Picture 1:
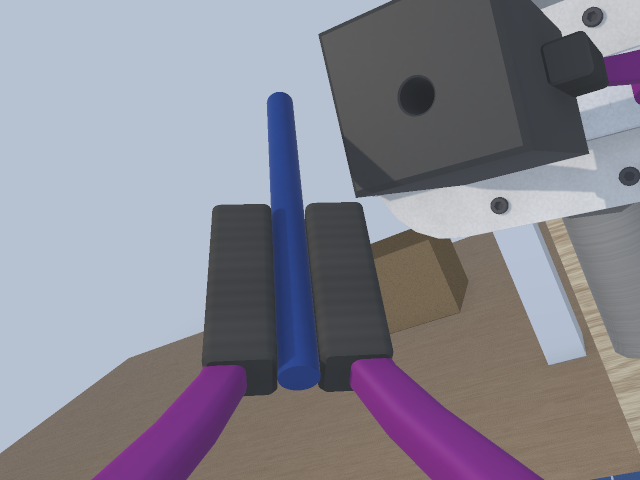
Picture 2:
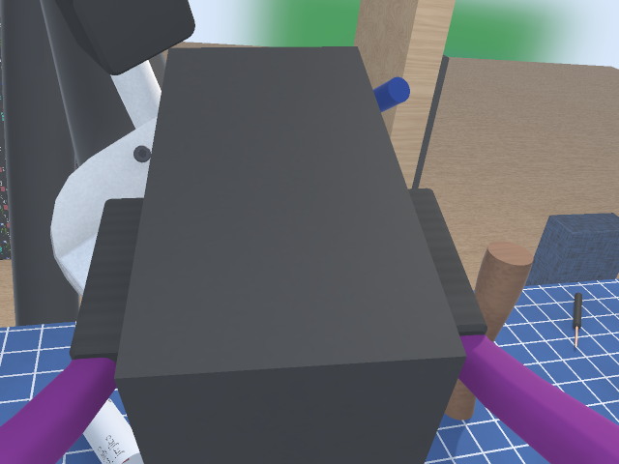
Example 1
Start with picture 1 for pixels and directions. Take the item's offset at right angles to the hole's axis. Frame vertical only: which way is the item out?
Toward the bottom
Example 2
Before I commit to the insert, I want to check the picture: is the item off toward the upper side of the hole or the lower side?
It's off toward the lower side in the picture.
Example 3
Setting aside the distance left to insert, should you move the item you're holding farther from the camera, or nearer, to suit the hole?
Nearer
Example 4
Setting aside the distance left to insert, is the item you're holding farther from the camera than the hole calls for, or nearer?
Farther
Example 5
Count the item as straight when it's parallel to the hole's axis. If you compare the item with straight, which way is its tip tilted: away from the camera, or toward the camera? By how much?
Away from the camera, 43 degrees
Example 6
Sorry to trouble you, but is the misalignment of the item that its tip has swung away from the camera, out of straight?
Yes
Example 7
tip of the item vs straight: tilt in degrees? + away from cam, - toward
+43°
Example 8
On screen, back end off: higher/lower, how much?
Lower, 28°
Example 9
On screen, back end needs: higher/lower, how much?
Higher, 28°
